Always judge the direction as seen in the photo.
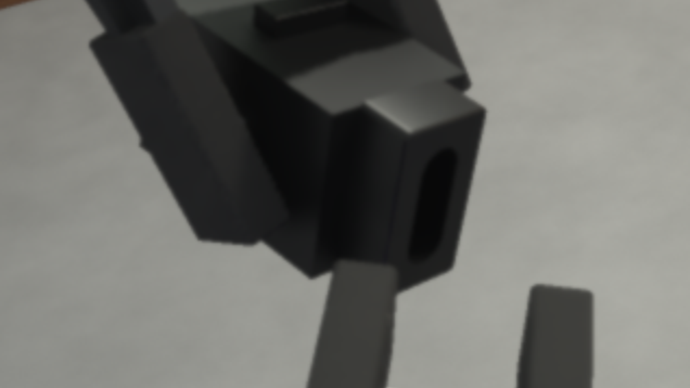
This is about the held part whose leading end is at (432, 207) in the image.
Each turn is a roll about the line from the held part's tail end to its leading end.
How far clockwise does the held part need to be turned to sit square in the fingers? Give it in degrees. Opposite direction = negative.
-16

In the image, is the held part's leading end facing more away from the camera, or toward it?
Toward
